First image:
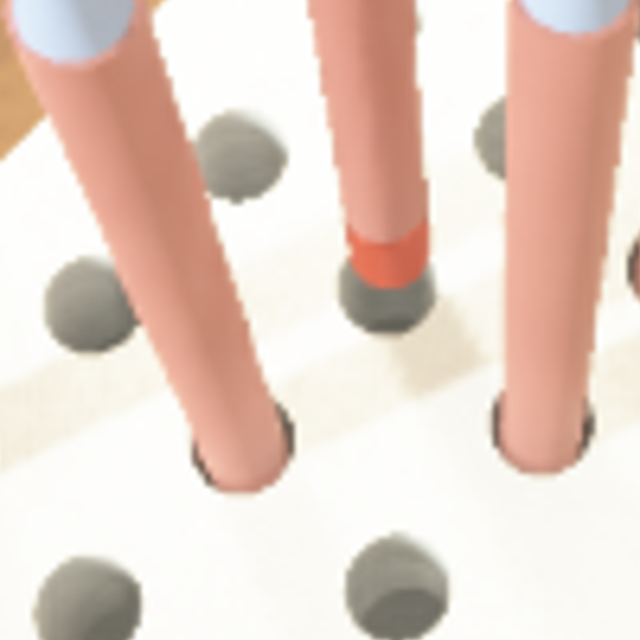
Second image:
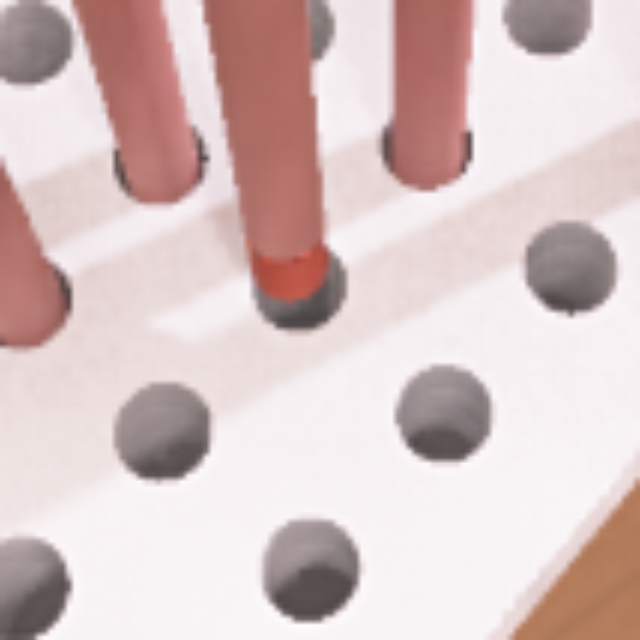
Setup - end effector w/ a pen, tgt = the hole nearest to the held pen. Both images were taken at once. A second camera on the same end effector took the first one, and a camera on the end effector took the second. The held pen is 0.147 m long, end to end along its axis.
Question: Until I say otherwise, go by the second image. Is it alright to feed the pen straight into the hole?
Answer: Yes. It's lined up and straight, so push it straight in.
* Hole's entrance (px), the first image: [387, 285]
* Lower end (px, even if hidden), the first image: [390, 250]
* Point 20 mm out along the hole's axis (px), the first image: [378, 220]
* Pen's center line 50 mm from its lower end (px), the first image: [366, 47]
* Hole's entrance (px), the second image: [299, 284]
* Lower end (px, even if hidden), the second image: [289, 264]
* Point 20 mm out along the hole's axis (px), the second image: [292, 225]
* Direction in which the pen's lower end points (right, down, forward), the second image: [-0.03, 0.46, 0.89]
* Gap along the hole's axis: 9.1 mm
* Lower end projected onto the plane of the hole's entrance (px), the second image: [292, 290]
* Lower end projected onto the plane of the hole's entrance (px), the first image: [393, 279]
